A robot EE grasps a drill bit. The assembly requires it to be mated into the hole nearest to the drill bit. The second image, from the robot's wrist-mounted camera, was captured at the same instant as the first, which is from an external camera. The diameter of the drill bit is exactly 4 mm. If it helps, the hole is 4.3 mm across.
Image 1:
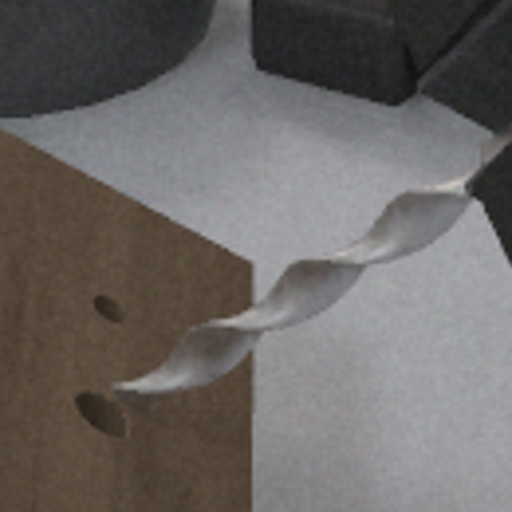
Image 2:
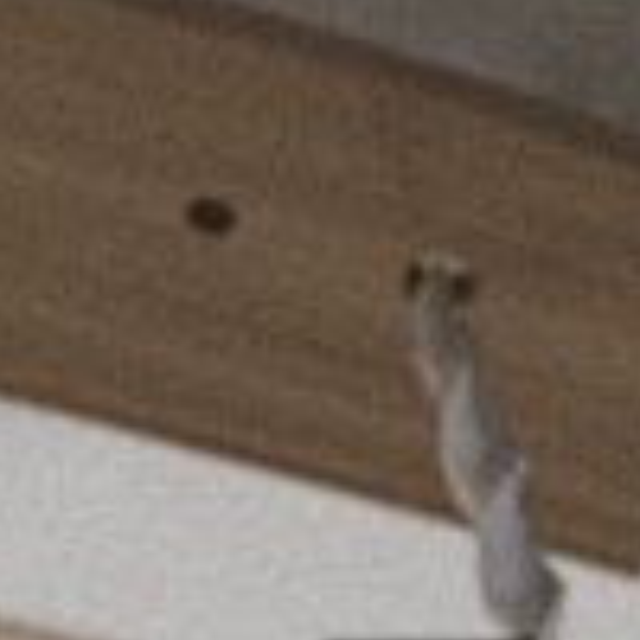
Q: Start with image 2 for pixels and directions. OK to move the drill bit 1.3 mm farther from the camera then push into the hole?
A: Not yet. Swing the drill bit's tail end 15° left and 12° farther from the camera, pivoting on its leading end. Then make that move, and push it straight in.
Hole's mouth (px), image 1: (103,413)
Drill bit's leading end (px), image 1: (132,399)
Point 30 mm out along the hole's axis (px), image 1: (328,105)
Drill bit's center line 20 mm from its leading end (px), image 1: (330,273)
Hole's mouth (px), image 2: (439,285)
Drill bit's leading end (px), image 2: (434,290)
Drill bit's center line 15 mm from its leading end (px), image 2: (480,447)
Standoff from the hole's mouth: 1.9 mm
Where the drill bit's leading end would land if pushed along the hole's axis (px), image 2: (439,268)
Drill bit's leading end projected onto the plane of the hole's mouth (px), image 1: (118,418)
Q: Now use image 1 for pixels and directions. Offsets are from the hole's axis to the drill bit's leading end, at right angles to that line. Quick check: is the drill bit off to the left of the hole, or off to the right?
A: It's off to the right.
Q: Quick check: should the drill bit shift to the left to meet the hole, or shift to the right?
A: It should shift to the left.
